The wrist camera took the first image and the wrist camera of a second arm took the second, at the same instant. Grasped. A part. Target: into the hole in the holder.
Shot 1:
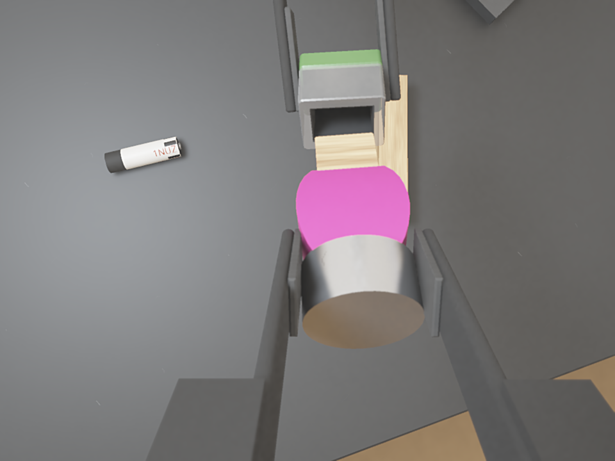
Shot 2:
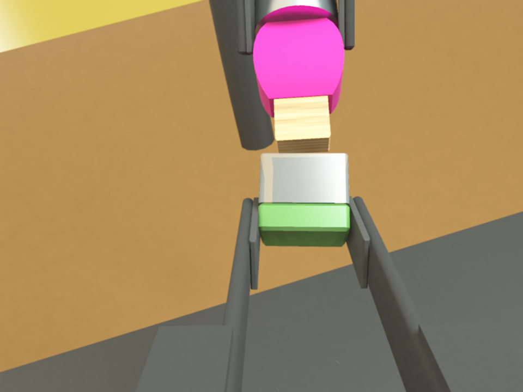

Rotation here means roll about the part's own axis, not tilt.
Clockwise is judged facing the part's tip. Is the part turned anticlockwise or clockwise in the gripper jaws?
clockwise
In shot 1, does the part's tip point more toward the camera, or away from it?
away
